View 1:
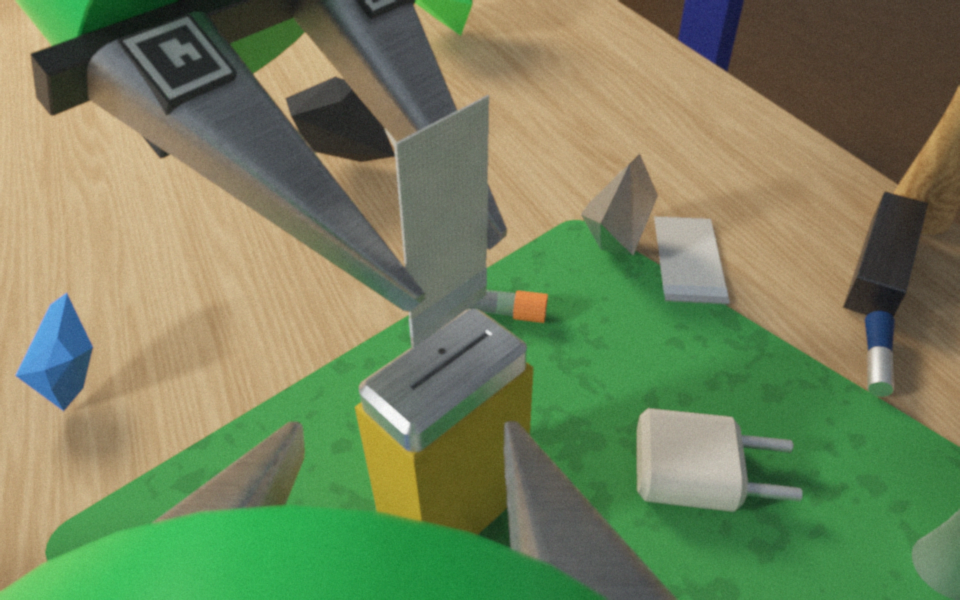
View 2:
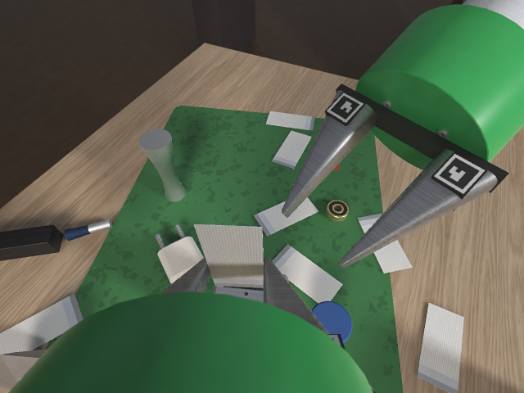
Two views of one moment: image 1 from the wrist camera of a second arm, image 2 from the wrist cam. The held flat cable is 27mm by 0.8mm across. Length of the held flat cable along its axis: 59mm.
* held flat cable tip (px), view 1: [450, 320]
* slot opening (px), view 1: [451, 359]
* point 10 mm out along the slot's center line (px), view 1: [449, 333]
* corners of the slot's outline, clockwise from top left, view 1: [410, 386], [486, 331], [490, 334], [413, 389]
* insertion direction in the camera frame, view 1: [0.02, 0.72, 0.69]
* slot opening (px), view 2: [247, 287]
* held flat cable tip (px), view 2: [239, 286]
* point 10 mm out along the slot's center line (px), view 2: [246, 280]
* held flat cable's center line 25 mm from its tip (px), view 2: [235, 265]
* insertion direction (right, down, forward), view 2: [0.00, 0.59, 0.80]
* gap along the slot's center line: 9.9 mm
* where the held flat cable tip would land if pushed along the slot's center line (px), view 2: [240, 292]
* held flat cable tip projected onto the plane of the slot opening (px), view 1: [451, 345]
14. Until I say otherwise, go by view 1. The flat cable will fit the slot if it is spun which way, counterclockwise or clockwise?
clockwise
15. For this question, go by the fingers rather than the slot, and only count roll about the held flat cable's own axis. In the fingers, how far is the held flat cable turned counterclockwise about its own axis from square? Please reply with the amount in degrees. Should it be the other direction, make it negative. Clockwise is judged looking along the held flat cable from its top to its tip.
-3
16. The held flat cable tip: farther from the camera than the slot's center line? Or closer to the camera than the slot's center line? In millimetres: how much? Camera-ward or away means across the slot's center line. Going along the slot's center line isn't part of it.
4.8 mm farther
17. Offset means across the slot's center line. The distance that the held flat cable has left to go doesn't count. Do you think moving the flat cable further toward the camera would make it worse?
No
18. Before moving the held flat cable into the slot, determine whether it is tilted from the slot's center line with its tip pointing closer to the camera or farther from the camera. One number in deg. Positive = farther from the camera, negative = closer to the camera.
0
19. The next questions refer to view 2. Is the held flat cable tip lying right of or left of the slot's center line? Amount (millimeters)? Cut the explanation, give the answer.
4.2 mm left
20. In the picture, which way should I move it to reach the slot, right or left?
right
